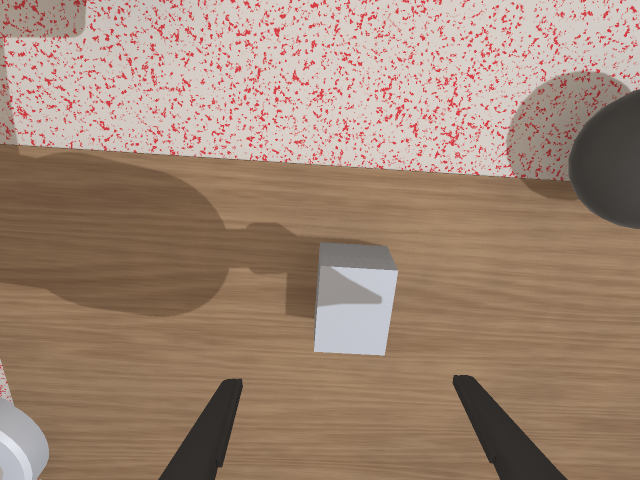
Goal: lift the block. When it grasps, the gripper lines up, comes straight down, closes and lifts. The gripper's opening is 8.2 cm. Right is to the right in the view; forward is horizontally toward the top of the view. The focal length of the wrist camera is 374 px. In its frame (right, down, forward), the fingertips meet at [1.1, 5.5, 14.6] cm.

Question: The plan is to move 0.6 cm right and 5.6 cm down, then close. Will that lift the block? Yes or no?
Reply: Yes

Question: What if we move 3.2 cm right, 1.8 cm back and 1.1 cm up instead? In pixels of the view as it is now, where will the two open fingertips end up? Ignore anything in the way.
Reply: [325, 440] and [540, 437]

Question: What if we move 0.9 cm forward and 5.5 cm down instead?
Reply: [261, 291] and [419, 289]

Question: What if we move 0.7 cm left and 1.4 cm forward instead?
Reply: [222, 353] and [439, 350]

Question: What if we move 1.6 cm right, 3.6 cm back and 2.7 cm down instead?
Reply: [289, 399] and [456, 397]

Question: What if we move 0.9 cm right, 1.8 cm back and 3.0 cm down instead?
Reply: [274, 366] and [444, 364]

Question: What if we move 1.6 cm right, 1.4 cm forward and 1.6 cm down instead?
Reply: [286, 326] and [483, 323]

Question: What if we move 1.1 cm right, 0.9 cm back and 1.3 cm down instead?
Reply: [274, 377] and [464, 374]
